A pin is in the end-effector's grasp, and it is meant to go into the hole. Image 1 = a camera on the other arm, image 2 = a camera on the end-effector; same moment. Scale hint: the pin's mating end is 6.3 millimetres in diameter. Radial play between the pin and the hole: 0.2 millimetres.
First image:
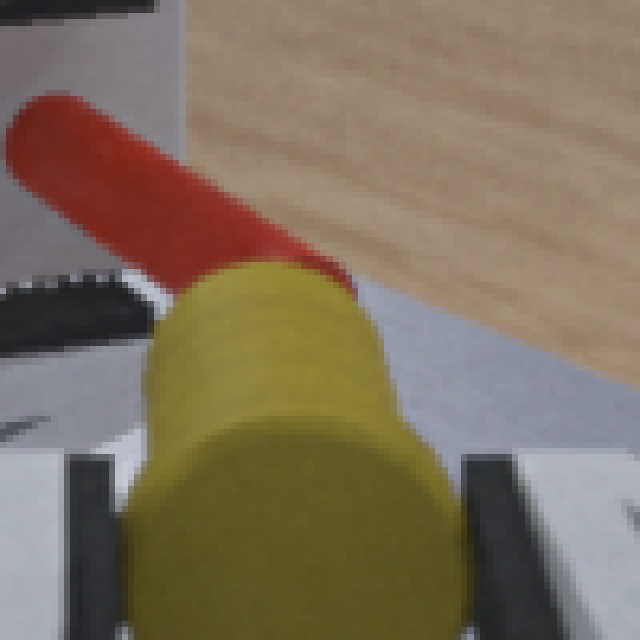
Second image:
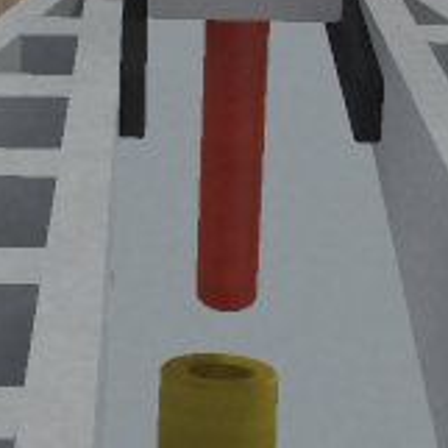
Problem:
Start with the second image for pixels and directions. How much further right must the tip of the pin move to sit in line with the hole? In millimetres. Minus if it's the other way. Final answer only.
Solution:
0
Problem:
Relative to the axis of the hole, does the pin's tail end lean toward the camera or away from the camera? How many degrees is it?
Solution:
toward, 21.9°
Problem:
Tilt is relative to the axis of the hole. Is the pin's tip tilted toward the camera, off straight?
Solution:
No.
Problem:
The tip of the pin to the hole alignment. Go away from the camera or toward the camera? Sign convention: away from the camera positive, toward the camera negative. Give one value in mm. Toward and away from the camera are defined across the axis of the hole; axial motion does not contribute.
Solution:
-2
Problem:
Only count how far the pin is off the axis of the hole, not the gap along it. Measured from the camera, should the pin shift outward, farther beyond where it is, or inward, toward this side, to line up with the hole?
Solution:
Inward
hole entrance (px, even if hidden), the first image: (264, 376)
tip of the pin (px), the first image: (303, 316)
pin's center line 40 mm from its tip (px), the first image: (18, 120)
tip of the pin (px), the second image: (226, 292)
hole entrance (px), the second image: (219, 368)
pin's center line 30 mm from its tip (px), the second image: (237, 24)
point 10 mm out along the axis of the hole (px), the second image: (223, 266)
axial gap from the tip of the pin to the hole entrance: 7 mm
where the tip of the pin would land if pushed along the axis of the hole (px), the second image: (223, 362)
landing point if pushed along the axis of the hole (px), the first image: (312, 365)
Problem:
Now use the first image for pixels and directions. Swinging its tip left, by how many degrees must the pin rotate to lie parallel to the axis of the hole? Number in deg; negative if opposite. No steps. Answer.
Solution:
21.8
